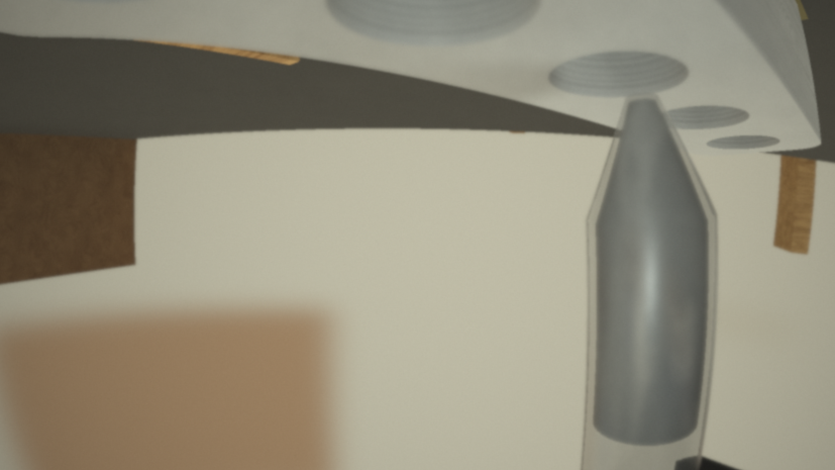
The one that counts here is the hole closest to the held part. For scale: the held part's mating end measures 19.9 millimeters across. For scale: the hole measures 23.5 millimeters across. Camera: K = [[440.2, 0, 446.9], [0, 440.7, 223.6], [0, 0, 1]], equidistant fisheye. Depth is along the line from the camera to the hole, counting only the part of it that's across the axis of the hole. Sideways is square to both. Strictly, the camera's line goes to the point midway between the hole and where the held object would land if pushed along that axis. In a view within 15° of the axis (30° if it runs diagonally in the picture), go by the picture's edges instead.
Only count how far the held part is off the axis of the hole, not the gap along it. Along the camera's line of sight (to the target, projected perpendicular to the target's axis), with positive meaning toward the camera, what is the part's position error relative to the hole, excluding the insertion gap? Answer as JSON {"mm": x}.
{"mm": 4.4}
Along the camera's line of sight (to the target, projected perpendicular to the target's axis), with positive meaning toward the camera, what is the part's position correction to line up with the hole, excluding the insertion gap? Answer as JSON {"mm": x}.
{"mm": -4.4}
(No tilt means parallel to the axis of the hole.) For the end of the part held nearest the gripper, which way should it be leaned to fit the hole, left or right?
left
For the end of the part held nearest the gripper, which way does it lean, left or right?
right
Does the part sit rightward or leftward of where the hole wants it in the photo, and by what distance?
Rightward, 3.4 mm
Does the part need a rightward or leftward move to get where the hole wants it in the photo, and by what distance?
Leftward, 3.4 mm
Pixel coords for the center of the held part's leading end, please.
[641, 97]
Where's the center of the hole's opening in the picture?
[618, 77]
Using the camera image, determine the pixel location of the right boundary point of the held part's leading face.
[657, 96]
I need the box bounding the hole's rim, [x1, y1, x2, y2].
[548, 50, 688, 97]
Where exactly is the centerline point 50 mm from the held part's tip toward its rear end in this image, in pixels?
[645, 422]
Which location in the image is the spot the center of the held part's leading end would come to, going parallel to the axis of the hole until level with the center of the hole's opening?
[638, 67]
